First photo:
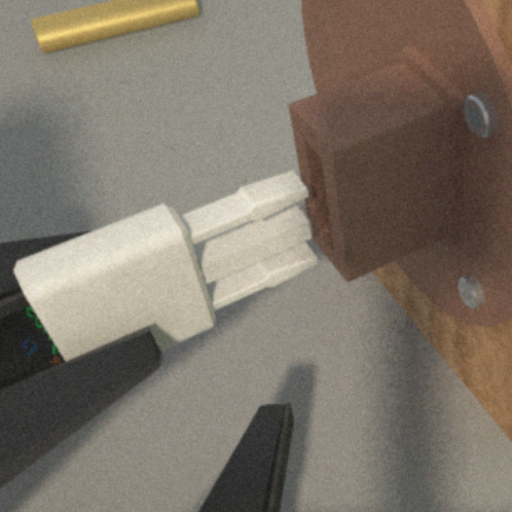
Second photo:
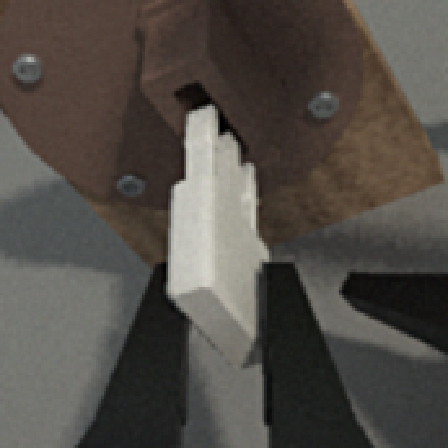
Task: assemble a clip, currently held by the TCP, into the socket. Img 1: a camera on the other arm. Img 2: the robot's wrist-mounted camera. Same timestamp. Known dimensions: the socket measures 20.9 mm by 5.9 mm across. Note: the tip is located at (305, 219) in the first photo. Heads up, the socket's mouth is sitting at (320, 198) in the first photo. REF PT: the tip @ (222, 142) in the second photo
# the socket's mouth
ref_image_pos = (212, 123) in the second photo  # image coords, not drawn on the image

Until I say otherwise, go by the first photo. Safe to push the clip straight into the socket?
Not yet. Turn the clip 3 degrees counterclockwise, as seen from its tail end. Move the clip 2.2 mm up in the image and 1.1 mm closer to the camera. Then slide it straight in.

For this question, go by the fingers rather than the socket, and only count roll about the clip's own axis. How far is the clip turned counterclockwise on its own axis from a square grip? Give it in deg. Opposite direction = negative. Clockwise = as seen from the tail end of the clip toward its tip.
27
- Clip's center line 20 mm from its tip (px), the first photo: (193, 267)
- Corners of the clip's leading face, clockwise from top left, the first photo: (292, 169), (307, 188), (318, 264), (304, 246)
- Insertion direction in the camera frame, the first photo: [0.84, -0.43, 0.33]
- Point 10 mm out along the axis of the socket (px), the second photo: (212, 160)
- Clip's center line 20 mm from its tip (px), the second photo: (222, 221)
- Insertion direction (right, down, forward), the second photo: [-0.01, -0.72, 0.70]
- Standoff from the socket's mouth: 3.4 mm
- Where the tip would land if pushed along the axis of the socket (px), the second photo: (222, 130)
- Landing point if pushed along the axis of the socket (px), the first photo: (323, 211)
